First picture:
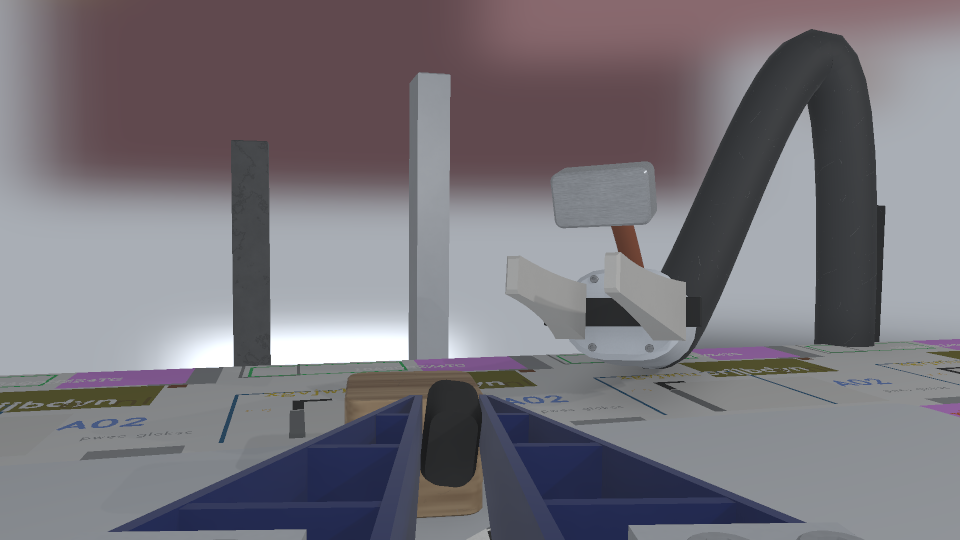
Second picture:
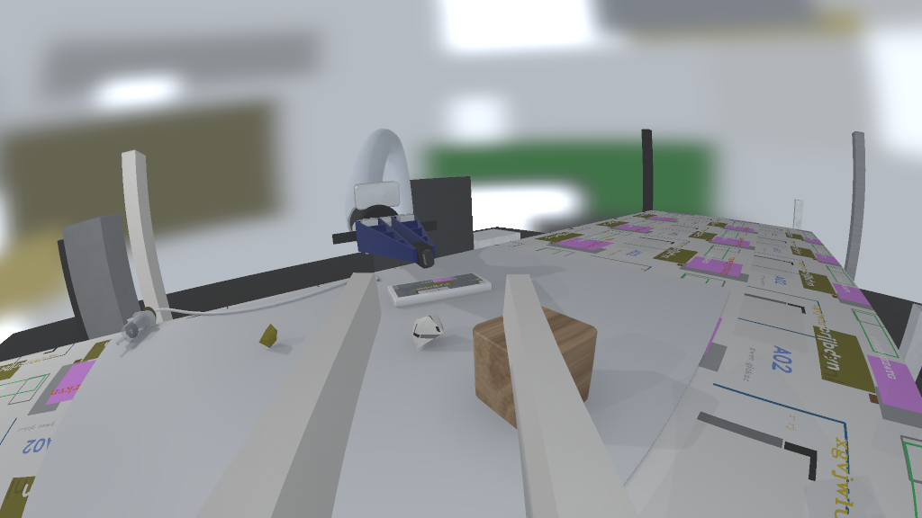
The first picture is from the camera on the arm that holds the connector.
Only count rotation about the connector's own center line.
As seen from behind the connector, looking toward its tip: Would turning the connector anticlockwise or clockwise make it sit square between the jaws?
Anticlockwise
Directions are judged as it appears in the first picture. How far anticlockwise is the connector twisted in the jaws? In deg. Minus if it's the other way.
-7
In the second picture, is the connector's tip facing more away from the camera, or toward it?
Toward
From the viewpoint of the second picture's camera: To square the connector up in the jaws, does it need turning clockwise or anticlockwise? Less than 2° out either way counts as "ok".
Clockwise
